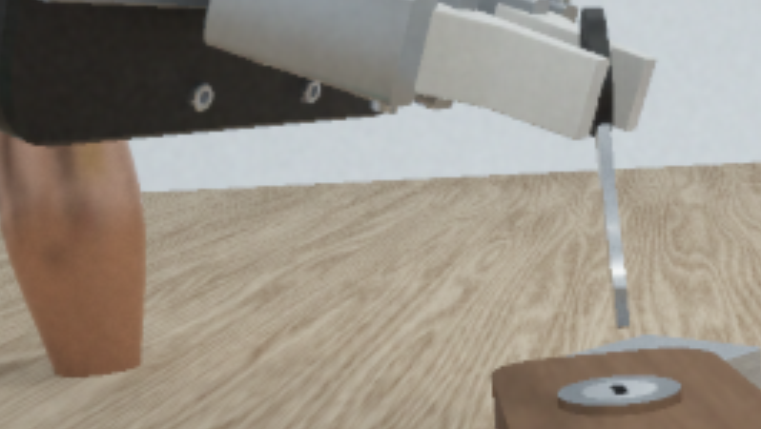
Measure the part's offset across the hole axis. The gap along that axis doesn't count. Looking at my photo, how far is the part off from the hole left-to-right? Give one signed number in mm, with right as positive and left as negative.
+1 mm
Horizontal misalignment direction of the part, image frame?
right
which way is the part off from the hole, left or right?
right
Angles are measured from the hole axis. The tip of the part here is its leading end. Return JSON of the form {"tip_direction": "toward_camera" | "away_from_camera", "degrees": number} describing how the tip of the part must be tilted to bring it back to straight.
{"tip_direction": "away_from_camera", "degrees": 17}
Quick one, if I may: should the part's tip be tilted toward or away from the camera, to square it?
Away
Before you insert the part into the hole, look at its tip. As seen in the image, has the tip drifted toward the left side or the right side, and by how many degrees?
The right side, 2 degrees
